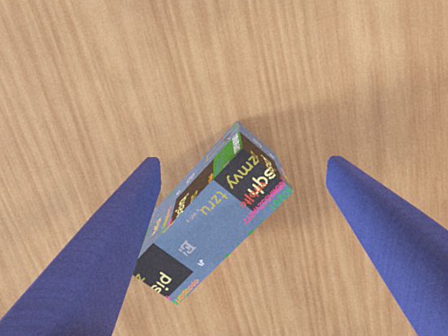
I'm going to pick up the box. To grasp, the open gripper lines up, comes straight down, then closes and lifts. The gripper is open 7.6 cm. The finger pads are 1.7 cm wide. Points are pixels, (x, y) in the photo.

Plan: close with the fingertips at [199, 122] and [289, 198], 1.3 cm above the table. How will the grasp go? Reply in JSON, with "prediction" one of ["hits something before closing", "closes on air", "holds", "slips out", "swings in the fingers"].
{"prediction": "holds"}
